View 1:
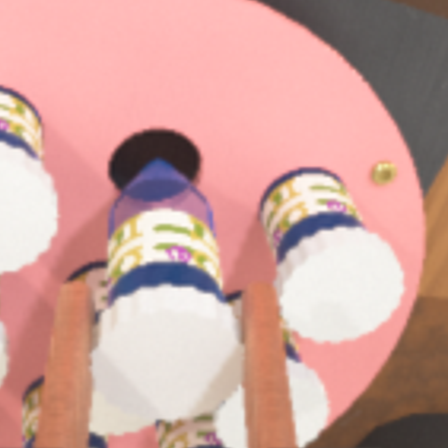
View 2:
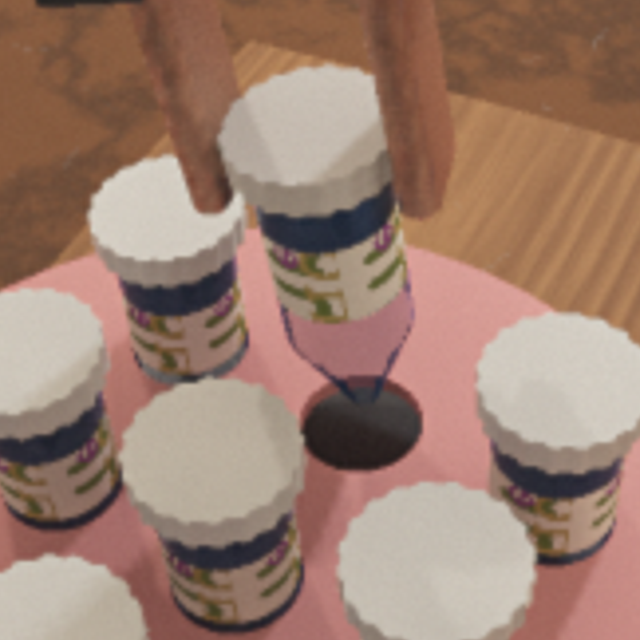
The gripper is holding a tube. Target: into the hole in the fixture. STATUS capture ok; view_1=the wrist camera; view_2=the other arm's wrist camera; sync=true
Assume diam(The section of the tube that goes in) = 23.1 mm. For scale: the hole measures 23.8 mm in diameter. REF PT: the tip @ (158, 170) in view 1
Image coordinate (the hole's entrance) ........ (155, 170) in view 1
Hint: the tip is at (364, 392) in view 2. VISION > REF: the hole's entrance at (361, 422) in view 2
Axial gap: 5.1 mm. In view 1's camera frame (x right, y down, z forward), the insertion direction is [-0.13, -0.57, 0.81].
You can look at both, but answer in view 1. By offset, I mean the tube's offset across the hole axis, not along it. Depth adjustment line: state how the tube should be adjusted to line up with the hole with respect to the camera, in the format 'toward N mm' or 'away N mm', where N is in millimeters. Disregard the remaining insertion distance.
away 3 mm

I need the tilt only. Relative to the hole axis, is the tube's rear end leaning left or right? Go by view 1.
left

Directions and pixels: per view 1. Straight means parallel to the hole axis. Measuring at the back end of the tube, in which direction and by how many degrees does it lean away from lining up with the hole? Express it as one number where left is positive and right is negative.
+5°

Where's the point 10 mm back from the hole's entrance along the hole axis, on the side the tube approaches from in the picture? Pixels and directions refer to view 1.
(160, 191)

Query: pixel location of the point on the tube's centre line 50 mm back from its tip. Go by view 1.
(165, 309)

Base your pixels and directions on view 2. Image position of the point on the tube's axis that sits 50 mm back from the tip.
(325, 198)

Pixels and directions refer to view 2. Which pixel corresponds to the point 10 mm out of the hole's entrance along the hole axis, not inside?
(358, 388)

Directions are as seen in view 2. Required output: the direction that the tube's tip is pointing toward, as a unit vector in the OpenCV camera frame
[0.13, 0.65, 0.75]

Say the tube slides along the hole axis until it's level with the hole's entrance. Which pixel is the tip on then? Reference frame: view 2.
(365, 410)

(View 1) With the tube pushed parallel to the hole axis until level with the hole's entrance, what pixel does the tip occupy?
(156, 159)
